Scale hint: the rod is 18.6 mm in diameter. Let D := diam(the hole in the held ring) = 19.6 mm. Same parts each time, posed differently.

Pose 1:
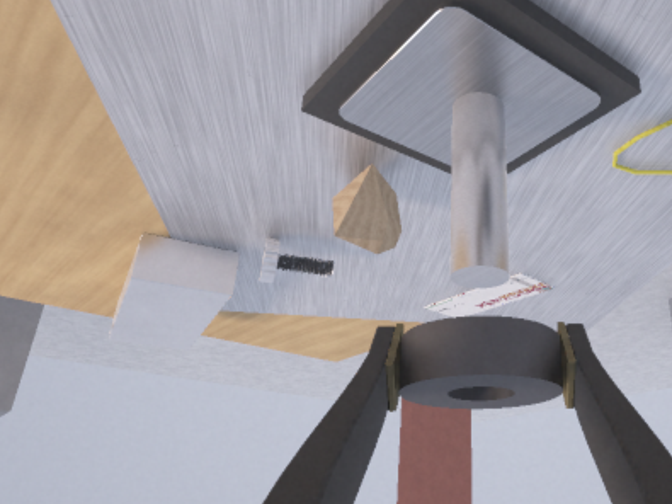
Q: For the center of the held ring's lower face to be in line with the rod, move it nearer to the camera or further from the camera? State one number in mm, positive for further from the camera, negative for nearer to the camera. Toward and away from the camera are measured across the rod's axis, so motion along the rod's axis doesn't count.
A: 0
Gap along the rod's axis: 20 mm

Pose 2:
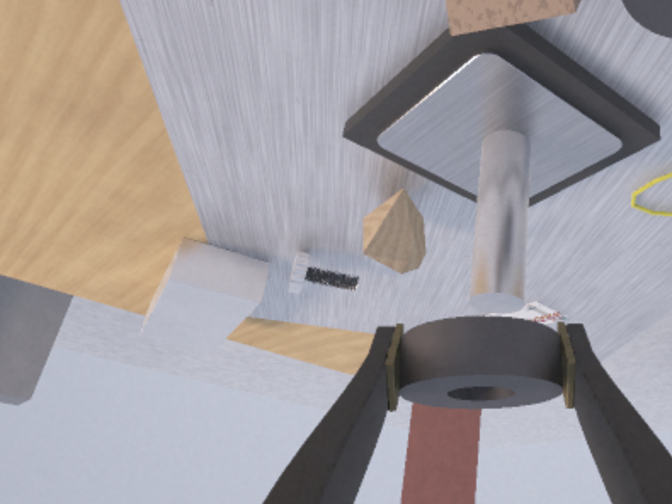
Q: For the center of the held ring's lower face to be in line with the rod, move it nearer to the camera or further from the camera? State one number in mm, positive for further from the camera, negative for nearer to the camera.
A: 15
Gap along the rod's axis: 18 mm

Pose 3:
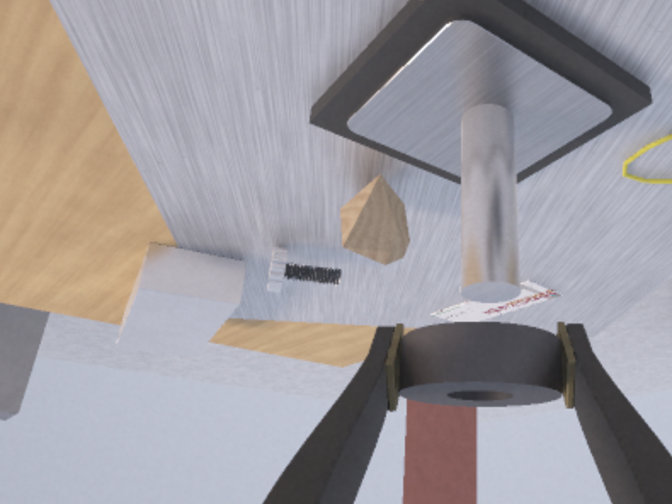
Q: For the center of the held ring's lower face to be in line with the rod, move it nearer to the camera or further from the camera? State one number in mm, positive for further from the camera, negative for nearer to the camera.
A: 0
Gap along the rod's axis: 15 mm
